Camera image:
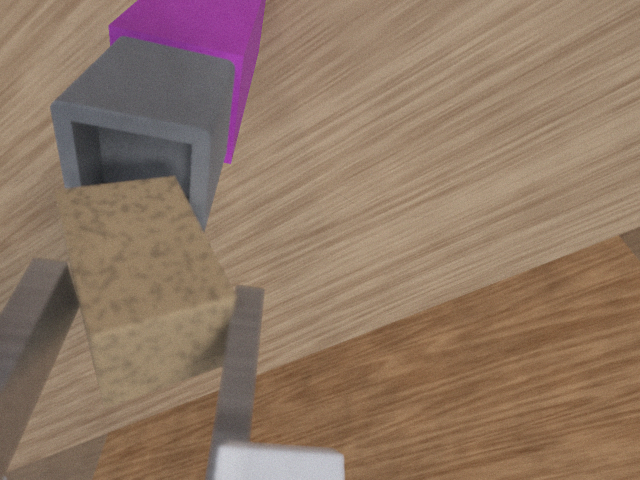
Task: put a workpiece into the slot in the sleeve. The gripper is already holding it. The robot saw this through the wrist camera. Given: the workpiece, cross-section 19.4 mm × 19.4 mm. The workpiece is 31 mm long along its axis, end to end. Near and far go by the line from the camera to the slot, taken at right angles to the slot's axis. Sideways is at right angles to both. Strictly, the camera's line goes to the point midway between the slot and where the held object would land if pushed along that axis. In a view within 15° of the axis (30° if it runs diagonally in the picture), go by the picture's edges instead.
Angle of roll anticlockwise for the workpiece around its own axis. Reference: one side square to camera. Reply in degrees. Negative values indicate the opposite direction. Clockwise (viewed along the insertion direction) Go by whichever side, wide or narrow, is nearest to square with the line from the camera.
-10

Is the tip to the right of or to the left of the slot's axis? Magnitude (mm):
1.2 mm right

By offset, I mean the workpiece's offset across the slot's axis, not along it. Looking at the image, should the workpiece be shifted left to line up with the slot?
Yes

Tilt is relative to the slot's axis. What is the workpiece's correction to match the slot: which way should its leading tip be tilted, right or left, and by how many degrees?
Right, 27 degrees

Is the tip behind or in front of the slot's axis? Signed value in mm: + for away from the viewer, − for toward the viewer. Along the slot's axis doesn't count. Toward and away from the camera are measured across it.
2.4

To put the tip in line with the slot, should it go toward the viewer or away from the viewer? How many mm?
2.4 mm toward

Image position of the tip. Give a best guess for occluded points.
[121, 222]

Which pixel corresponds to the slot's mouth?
[135, 180]

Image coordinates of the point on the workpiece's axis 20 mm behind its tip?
[150, 302]

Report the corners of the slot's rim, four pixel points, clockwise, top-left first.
[70, 120], [192, 144], [188, 228], [85, 212]

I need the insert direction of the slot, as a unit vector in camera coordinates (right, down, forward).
[-0.02, -0.67, 0.75]

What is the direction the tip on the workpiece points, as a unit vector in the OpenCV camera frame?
[-0.49, -0.67, 0.55]

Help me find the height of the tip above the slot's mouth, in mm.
10.1

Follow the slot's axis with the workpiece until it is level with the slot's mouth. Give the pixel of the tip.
[137, 191]
